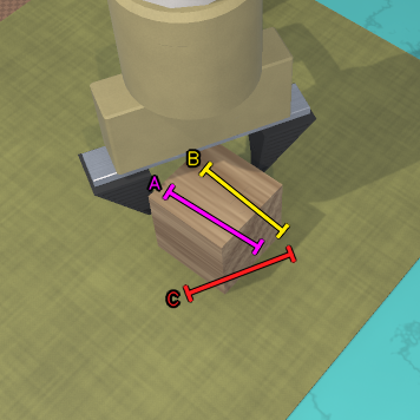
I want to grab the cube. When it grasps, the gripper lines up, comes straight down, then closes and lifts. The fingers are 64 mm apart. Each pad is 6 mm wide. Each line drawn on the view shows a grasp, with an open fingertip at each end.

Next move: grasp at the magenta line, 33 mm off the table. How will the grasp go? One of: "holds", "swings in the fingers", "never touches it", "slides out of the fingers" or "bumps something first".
holds
